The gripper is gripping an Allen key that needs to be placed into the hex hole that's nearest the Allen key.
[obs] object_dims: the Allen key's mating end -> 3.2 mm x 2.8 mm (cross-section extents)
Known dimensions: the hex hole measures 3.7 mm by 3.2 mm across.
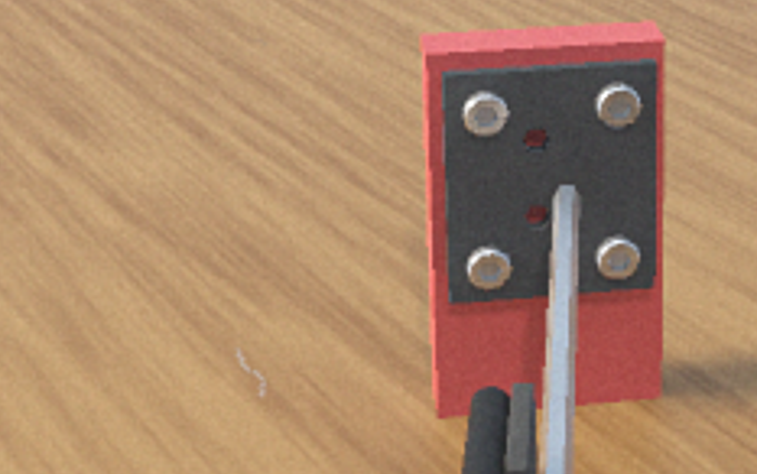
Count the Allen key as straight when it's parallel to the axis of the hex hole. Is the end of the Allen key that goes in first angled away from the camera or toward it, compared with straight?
away
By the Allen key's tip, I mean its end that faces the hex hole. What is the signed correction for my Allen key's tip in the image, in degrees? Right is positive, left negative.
-9°
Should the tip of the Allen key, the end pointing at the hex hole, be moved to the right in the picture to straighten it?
No
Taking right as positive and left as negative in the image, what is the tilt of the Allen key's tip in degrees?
9°
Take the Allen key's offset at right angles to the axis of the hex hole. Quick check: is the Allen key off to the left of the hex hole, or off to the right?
It's off to the right.
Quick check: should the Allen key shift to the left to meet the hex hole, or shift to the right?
It should shift to the left.
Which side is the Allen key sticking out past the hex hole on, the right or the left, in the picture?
right
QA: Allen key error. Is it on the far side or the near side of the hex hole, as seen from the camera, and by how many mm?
Far side, 1.7 mm
